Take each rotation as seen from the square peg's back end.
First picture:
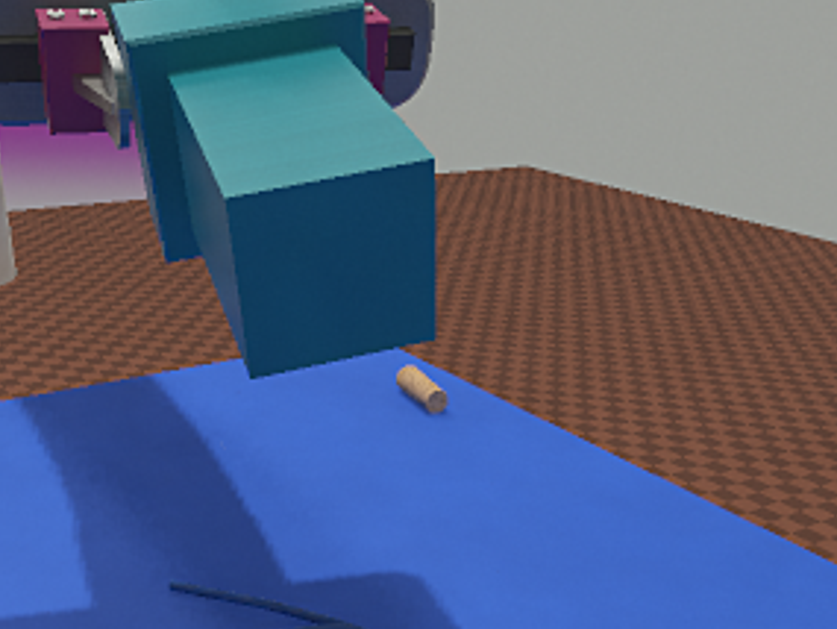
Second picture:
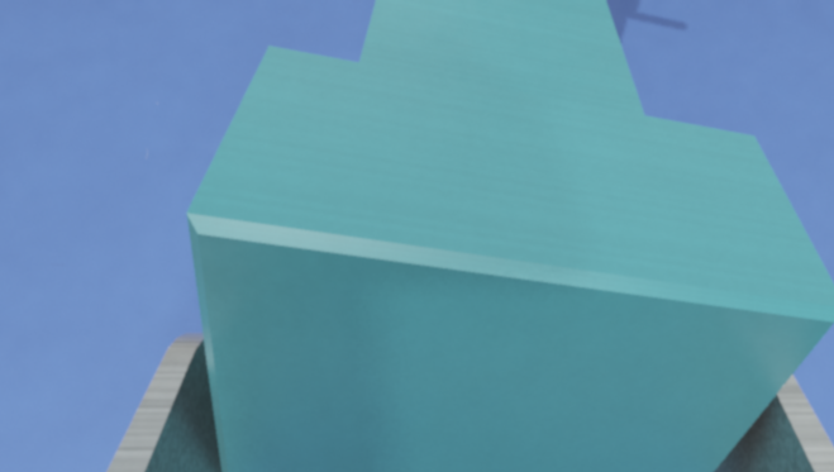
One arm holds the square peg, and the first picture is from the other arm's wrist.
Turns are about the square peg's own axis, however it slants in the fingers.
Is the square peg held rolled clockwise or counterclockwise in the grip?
clockwise

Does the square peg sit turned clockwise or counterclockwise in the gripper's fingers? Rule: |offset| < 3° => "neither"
clockwise

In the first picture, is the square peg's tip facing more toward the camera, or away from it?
toward
